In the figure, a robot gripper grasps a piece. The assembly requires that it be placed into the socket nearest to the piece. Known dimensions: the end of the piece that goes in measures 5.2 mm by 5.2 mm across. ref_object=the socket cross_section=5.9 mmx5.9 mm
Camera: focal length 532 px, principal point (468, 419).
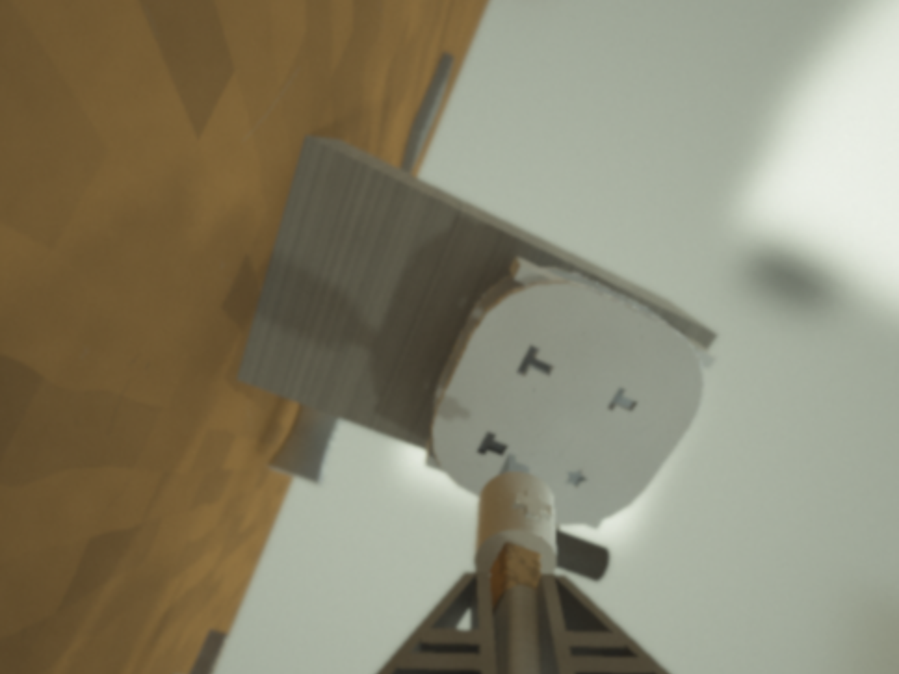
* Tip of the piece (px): (515, 466)
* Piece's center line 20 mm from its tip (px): (515, 528)
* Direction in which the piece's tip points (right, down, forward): [0.08, -0.46, 0.89]
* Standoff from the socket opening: 11.3 mm
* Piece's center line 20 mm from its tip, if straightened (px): (526, 527)
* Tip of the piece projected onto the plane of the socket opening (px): (510, 440)
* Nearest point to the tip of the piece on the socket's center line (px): (496, 473)

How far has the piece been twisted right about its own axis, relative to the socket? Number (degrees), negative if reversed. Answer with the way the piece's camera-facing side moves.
-3

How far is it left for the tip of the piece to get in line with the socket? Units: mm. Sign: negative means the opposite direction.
4.0

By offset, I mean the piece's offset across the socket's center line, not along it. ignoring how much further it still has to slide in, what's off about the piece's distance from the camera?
it's too close

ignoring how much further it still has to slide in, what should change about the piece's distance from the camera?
make it farther

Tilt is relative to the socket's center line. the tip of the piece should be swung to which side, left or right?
left
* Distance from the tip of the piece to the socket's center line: 4.1 mm
